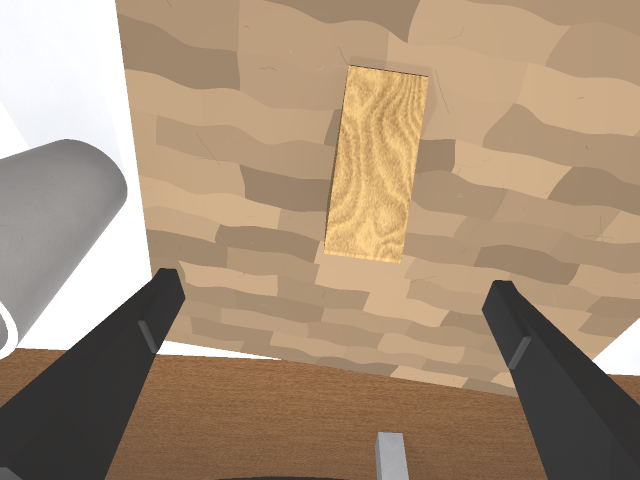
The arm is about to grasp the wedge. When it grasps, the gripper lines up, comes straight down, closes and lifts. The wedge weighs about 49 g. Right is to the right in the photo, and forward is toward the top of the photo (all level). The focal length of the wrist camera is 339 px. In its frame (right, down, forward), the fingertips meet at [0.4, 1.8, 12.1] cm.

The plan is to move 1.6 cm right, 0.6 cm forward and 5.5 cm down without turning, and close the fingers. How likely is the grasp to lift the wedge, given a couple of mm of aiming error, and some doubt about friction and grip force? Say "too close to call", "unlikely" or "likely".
too close to call

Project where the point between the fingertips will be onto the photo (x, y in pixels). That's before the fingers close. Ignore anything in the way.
[368, 199]
